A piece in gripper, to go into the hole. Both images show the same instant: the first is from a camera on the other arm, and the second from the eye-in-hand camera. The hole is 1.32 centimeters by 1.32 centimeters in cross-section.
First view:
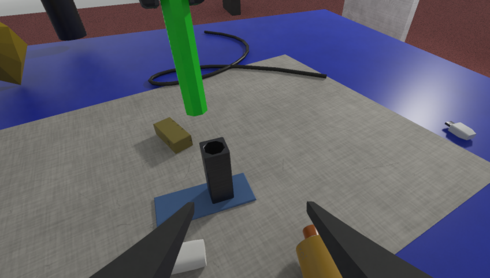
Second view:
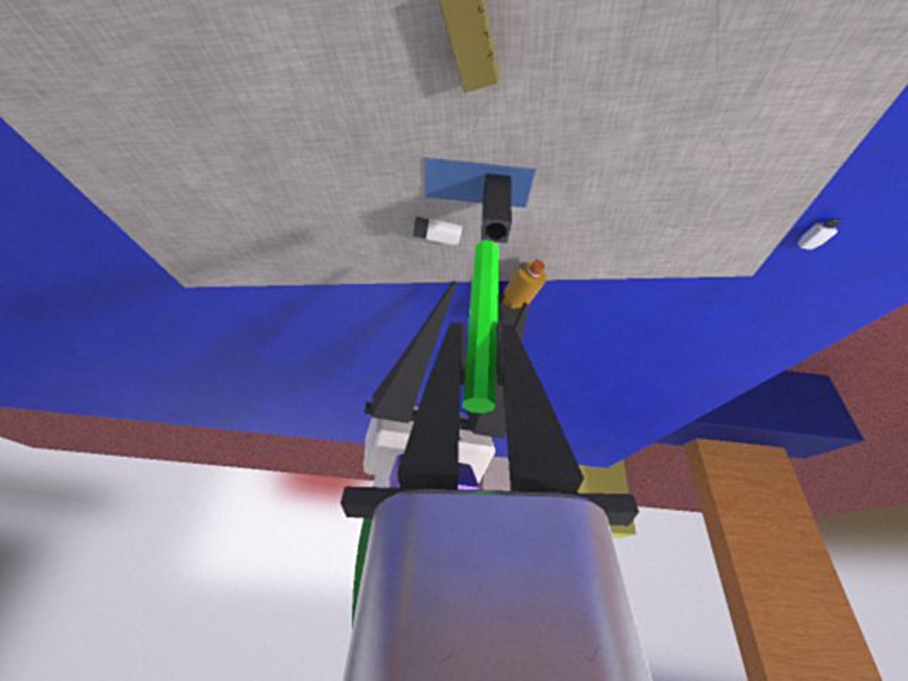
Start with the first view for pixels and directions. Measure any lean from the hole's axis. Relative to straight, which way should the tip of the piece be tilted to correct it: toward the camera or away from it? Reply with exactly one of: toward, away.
away
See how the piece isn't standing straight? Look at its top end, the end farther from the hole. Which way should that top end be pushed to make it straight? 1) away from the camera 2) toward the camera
2
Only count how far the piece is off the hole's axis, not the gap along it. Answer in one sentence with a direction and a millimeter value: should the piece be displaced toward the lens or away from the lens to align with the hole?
It should be displaced 7 mm toward the lens.
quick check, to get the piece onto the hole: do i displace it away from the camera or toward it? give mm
toward the camera, 7 mm
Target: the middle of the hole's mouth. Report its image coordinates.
(214,147)
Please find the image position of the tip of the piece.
(196,110)
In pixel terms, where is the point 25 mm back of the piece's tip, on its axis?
(188,72)
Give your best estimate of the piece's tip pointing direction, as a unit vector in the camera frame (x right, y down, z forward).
[0.07, 0.80, 0.59]
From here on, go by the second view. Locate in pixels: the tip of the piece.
(486,249)
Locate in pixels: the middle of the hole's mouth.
(495,231)
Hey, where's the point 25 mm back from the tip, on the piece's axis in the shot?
(484,281)
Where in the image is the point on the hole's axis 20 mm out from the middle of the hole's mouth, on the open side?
(495,254)
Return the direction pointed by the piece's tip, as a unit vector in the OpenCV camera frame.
[0.08, -0.80, 0.60]
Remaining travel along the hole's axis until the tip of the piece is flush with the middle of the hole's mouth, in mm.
26 mm
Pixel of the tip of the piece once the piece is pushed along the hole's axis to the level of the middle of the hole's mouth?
(487,220)
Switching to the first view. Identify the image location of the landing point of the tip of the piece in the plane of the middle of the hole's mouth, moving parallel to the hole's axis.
(202,142)
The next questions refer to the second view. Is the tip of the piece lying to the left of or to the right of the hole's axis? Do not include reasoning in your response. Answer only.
left
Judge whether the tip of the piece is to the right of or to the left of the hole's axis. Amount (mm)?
5 mm left
